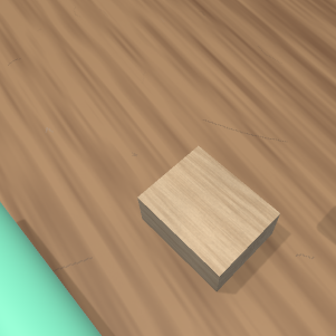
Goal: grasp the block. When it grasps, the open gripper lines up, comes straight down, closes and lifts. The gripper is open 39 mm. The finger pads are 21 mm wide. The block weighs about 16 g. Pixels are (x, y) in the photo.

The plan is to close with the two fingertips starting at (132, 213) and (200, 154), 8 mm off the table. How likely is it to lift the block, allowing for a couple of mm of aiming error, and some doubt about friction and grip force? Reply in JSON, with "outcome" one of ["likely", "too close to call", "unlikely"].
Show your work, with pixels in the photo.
Way in: clear.
The fingers overlap it by 12 mm from their tips.
Width at the pads: 32 mm
Once gripped, the pads press on it head-on.
Weight: about 16 g
Center of mass: (207, 216), 18 mm horizontally from the middle of where it's gripped
The pads can hold that.
Answer: {"outcome": "likely"}
